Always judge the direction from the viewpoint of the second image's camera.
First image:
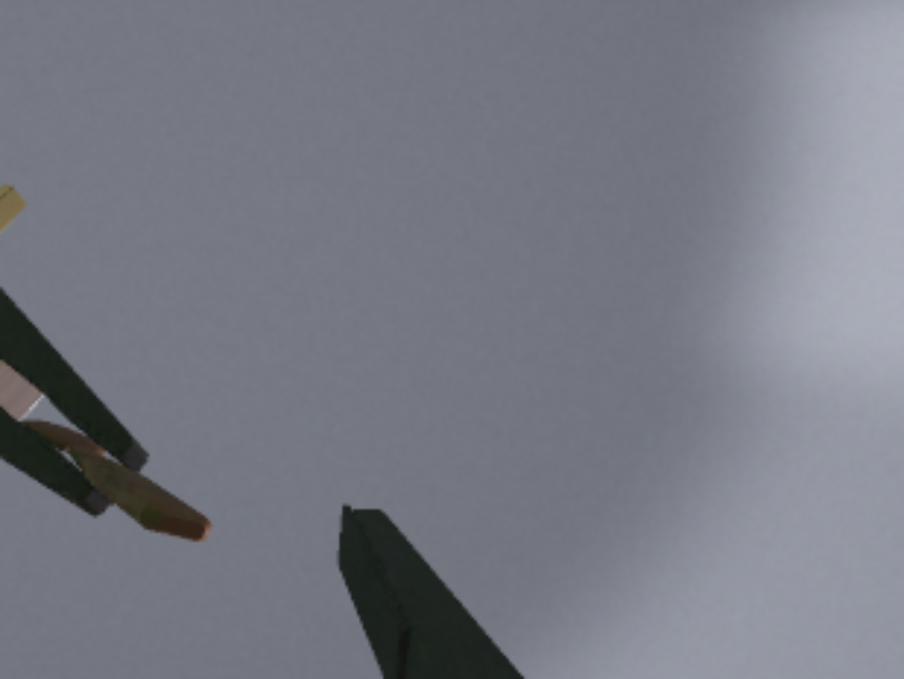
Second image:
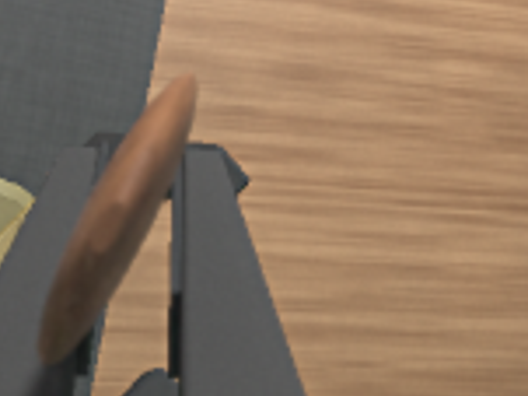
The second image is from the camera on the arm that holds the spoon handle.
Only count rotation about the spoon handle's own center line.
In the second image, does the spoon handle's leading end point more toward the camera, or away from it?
Away
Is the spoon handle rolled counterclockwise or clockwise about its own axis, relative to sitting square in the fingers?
Clockwise
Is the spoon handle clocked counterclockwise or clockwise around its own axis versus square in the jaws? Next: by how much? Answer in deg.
26° clockwise
